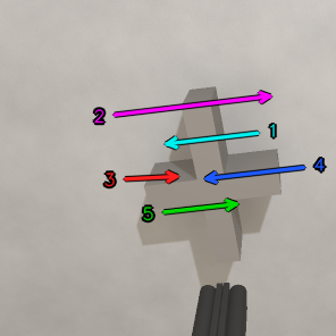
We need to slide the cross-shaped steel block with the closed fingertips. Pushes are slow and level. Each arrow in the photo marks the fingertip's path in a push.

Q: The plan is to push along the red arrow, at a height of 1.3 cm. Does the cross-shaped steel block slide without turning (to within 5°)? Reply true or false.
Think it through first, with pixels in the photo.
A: The push goes from (125, 179) to (176, 176).
In the photo, it goes mostly right.
The center of mass is at (215, 178).
The push's line passes through the center of mass.
Pushing right, through the center of mass, slides it with almost no turn.
Answer: true
